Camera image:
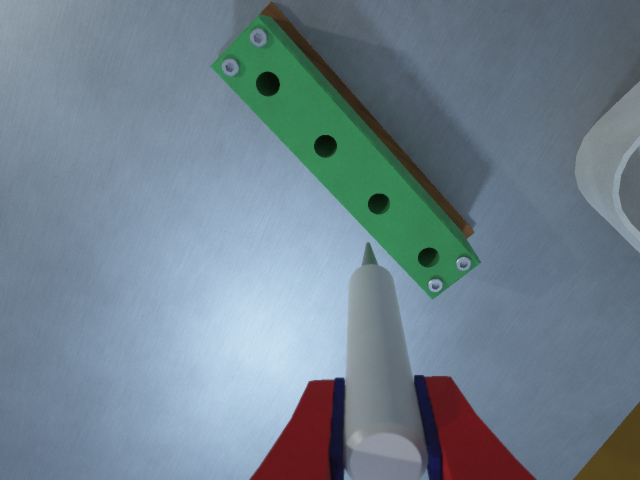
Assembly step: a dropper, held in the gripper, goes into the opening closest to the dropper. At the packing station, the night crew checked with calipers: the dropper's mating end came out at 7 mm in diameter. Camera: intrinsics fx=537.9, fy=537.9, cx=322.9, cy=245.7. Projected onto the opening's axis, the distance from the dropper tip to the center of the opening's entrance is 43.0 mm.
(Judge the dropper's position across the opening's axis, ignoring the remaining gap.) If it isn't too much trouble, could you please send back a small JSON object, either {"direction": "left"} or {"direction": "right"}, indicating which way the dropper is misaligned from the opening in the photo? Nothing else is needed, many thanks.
{"direction": "left"}
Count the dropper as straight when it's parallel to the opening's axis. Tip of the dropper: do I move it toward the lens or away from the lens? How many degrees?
Toward the lens, 5°
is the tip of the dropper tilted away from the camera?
yes
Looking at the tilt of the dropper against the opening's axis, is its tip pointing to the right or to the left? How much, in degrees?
right, 1°
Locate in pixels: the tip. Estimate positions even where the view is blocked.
(368, 244)
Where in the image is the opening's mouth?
(378, 204)
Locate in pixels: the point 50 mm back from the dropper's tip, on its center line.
(372, 305)
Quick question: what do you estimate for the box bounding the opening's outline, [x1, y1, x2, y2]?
[367, 193, 390, 214]
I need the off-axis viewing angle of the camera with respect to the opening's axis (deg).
18°
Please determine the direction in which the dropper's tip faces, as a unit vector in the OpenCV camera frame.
[0.06, -0.29, 0.96]
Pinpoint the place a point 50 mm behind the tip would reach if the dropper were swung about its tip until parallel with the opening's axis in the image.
(378, 321)
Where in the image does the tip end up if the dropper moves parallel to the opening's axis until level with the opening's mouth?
(362, 204)
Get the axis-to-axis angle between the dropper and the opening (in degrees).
5°
